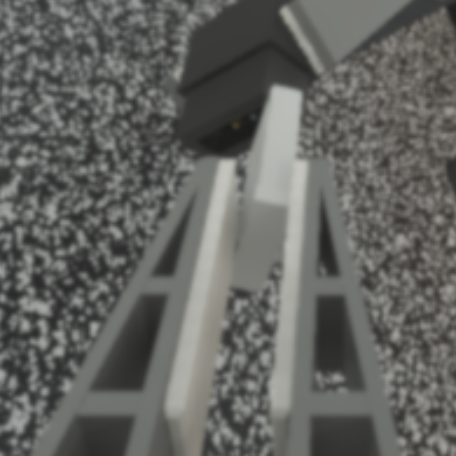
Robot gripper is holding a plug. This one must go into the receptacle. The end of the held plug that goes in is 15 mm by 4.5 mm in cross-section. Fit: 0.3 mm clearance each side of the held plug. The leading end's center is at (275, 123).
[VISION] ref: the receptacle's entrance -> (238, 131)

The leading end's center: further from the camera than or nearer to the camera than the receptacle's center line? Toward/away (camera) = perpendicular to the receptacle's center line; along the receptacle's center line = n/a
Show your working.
Leading end at (275, 123), receptacle at (238, 131)
Gap along the axis ≈ 3.0 mm
Pushed straight in, it lands at (277, 106)
Its miss has a component of 30.0 px nearer to the camera
Scale that way ≈ 3.71 px/mm
Offset = 30.0 / 3.71 = 8.1 mm
Answer: nearer
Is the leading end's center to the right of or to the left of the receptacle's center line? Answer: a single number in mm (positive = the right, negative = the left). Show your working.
Leading end at (275, 123), receptacle at (238, 131)
Gap along the axis ≈ 3.0 mm
Pushed straight in, it lands at (277, 106)
Its miss has a component of 34.6 px to the right
Scale that way ≈ 6.23 px/mm
Offset = 34.6 / 6.23 = 5.6 mm
Answer: 5.6
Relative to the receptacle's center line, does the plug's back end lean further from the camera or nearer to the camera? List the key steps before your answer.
If it were straight, the plug would be seen about 56° from end-on
It's seen about 46° from end-on
Its back end leans 56 - 46 = 10° nearer to the camera, so its leading end points further from the camera
Answer: nearer
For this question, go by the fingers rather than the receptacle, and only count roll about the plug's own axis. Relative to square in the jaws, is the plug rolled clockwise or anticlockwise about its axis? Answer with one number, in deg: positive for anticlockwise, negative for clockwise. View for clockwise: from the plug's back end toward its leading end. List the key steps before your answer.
Across its leading end, its midline runs from (261, 119) to (289, 126)
Square in the fingers, that would run from (260, 123) to (290, 123)
So it's rolled about 17° clockwise
Answer: -17
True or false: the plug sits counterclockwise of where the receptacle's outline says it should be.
True.
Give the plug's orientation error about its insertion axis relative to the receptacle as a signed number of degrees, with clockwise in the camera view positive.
-34°
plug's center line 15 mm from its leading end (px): (263, 209)
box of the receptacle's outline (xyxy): [194, 106, 284, 155]
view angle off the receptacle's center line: 57 degrees
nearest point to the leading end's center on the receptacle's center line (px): (235, 148)
